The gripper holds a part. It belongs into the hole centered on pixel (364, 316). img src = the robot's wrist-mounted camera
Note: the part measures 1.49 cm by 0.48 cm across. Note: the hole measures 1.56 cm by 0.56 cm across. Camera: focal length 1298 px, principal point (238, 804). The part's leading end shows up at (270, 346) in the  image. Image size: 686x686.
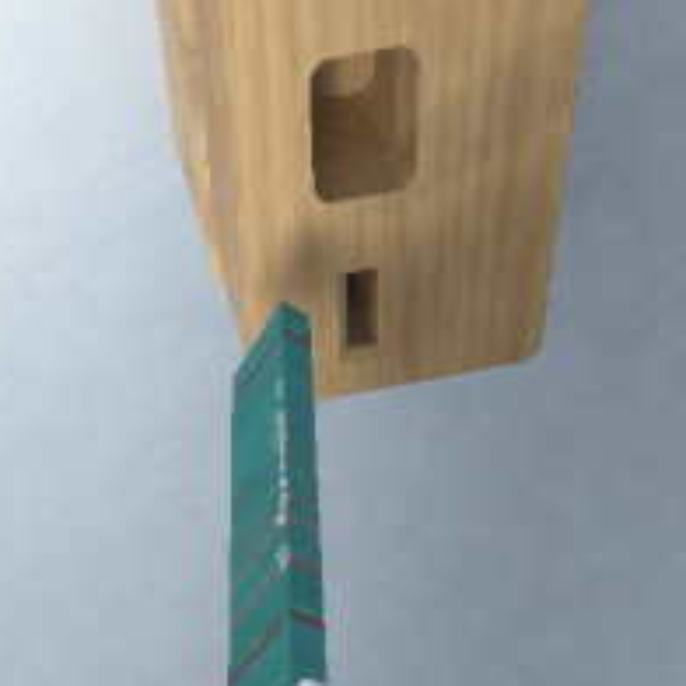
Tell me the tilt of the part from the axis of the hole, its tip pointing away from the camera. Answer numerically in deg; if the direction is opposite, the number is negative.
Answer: 7.7

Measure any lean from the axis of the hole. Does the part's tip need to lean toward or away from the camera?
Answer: It needs to lean toward the camera.

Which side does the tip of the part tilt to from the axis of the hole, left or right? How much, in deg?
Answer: Right, 8.5°

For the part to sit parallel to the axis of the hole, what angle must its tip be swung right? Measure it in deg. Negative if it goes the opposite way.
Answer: -8.5

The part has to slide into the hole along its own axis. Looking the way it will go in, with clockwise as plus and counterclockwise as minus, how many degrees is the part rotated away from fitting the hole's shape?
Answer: +34.3°

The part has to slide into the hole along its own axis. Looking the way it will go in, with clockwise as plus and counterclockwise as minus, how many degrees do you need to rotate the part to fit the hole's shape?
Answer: -34.3°

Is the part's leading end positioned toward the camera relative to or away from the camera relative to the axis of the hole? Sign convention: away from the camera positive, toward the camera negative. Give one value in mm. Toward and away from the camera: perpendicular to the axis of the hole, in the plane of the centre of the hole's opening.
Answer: -22

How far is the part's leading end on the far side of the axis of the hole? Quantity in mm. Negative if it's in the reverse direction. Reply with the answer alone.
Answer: -22
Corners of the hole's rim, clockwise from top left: (348, 280), (380, 273), (380, 350), (349, 355)
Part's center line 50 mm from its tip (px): (273, 578)
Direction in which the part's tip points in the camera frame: [0.01, -0.80, 0.60]
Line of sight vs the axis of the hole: 40.1°
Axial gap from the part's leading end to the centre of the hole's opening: 25 mm
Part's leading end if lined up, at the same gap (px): (399, 414)
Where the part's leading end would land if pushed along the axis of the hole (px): (240, 245)
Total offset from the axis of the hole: 27 mm
